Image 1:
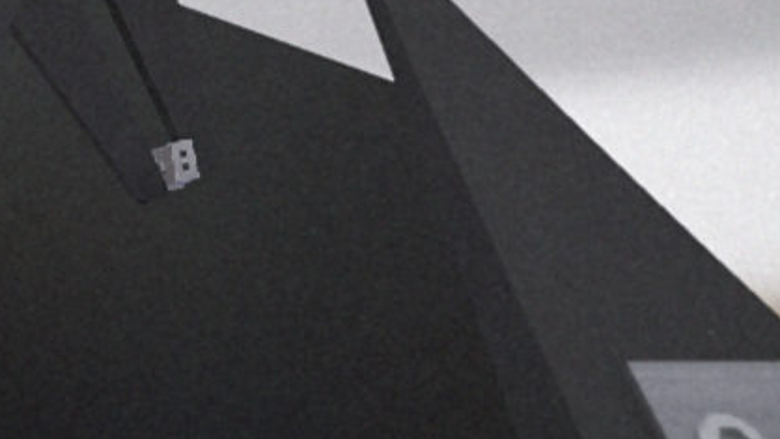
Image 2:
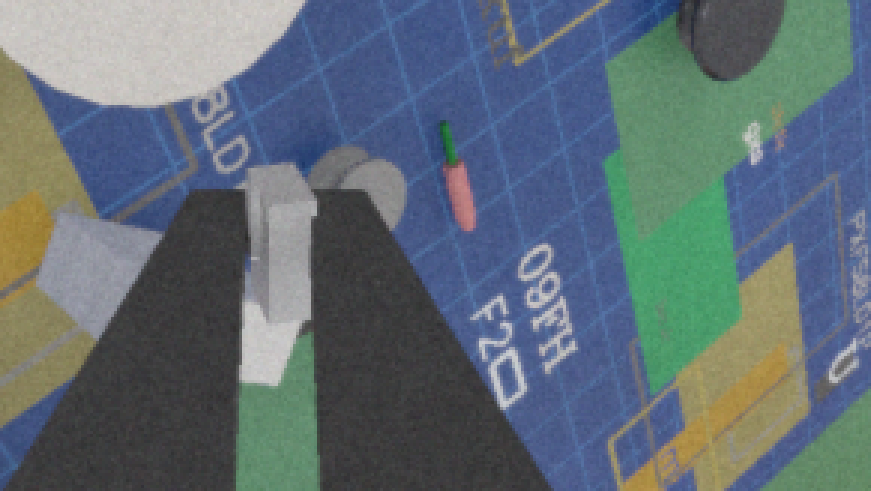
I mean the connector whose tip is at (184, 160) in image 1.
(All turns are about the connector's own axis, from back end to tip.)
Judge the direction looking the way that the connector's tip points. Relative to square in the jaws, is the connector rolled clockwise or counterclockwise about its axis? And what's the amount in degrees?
15 degrees counterclockwise
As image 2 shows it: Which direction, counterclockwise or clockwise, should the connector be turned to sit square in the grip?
clockwise
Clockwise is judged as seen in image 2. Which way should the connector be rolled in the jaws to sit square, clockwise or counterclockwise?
clockwise
